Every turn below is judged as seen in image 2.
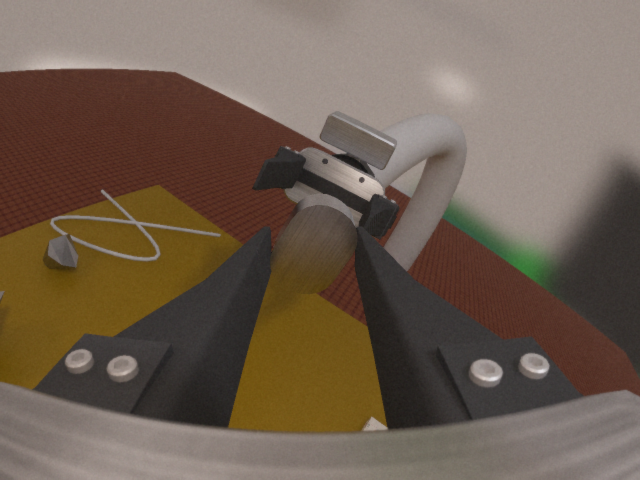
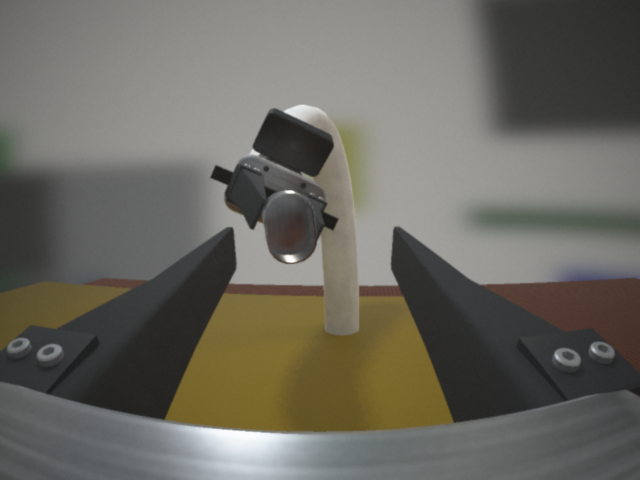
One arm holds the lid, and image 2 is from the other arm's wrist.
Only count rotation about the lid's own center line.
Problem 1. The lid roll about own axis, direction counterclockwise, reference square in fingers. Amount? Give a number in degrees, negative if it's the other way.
32
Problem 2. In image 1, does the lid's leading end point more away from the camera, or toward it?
away
